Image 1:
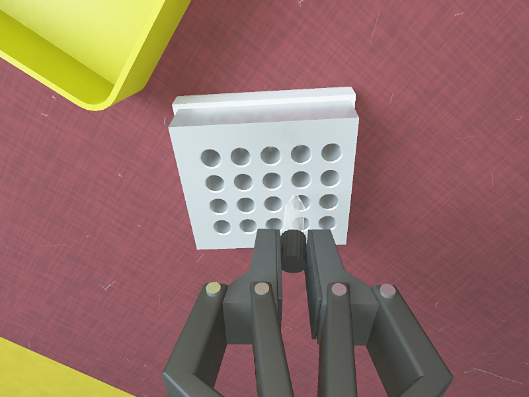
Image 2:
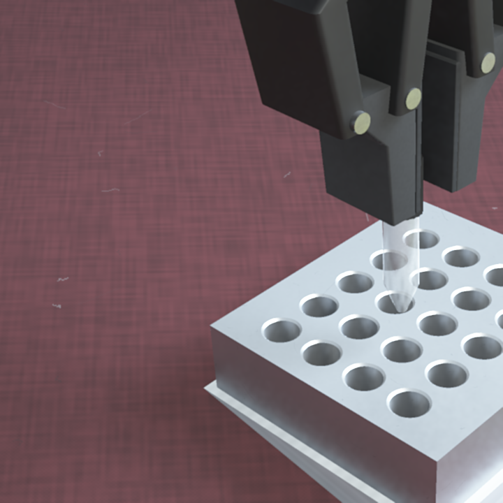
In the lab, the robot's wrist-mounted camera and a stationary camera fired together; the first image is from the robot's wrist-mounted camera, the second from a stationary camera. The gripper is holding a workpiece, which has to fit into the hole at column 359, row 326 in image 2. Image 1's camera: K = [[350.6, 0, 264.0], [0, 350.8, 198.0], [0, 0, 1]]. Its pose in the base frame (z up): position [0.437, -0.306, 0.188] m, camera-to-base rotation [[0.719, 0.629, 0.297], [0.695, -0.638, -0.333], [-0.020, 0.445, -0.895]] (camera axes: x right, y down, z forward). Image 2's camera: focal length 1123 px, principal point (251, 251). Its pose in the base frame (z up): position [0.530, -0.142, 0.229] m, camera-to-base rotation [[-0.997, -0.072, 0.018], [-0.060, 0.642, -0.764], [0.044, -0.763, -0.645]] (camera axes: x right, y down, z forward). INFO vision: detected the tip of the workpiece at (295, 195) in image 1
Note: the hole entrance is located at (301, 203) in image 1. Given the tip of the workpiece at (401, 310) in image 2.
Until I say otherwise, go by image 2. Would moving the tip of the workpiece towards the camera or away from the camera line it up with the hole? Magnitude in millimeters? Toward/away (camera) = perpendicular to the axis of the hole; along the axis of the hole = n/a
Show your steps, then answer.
Image 2: leading end at (401, 310), hole at (359, 326)
Image 1: leading end at (295, 195), hole at (301, 203)
Let g be the gap along the axis, d the offset away from image 2's camera, and s the offset to the right in image 2
s ≈ 10.8 mm
In image 2 it looks 3.9 mm out along the axis: 0.79 g + 0.61 d - 0.01 s = 3.9
In image 1 it looks -2.3 mm across the axis (right is positive): -0.82 d - 0.58 s = -2.3
Solving: g = 8.8 mm, d = -4.8 mm
Final answer: 4.8 mm away
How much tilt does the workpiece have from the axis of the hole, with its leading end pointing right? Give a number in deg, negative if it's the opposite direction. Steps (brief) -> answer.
Leading end at (401, 310)
20 mm back along its center line: (400, 238)
If it were straight, that would be at (402, 243)
The difference has a component of 1.2 px left
At about 4.16 px/mm, that's 1.2 / 4.16 = 0.3 mm
Its rear end leans asin(0.3 / 20) = 1° that way, so its leading end points right
Final answer: 1
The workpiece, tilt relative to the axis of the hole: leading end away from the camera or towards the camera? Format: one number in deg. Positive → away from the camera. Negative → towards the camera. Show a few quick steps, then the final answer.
If it were straight, the workpiece would be seen about 53° from end-on
It's seen about 61° from end-on
Its rear end leans 61 - 53 = 8° away from the camera, so its leading end points towards the camera
Final answer: -8
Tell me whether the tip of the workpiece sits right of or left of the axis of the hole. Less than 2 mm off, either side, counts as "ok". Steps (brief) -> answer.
Leading end at (401, 310), hole at (359, 326)
Gap along the axis ≈ 8.9 mm
Pushed straight in, it lands at (401, 338)
Its miss has a component of 42.3 px right
Scale that way ≈ 3.9 px/mm
Offset = 42.3 / 3.9 = 10.8 mm
Final answer: right
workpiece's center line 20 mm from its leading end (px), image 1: (293, 225)
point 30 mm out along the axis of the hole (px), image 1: (305, 243)
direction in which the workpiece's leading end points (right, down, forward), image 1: [0.09, -0.66, 0.74]
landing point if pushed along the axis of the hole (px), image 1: (294, 185)
